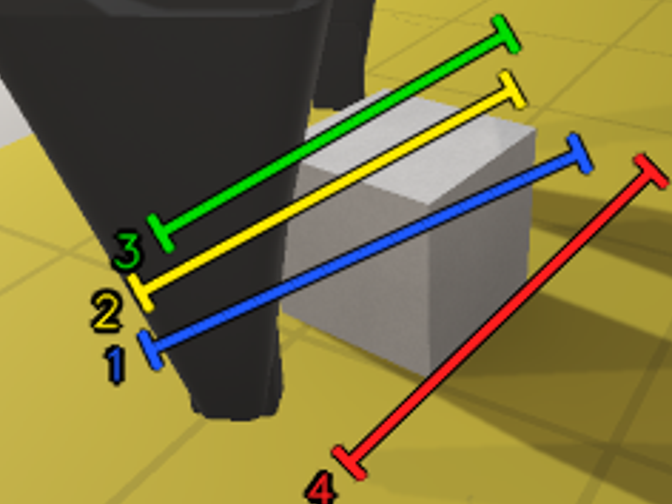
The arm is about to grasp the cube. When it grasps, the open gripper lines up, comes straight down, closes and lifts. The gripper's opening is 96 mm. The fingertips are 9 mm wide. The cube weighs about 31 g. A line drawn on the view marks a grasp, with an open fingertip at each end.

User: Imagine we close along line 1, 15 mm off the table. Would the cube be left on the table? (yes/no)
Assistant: no
